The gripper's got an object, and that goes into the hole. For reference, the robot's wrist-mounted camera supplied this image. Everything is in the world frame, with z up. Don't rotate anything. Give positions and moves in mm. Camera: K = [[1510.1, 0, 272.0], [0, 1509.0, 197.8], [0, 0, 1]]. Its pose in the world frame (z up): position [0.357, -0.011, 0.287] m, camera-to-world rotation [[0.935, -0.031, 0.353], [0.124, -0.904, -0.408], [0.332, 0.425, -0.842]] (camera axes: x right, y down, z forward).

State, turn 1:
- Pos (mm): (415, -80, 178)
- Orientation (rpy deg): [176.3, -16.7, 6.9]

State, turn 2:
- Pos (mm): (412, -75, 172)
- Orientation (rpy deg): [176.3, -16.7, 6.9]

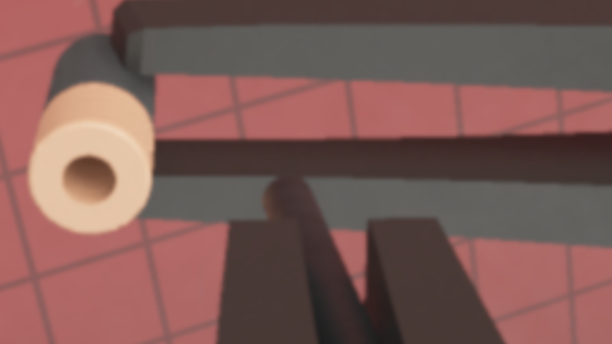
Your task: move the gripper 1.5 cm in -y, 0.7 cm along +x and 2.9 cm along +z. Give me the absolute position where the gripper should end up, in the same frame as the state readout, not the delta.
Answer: (419, -90, 201)
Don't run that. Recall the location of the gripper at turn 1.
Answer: (415, -80, 178)
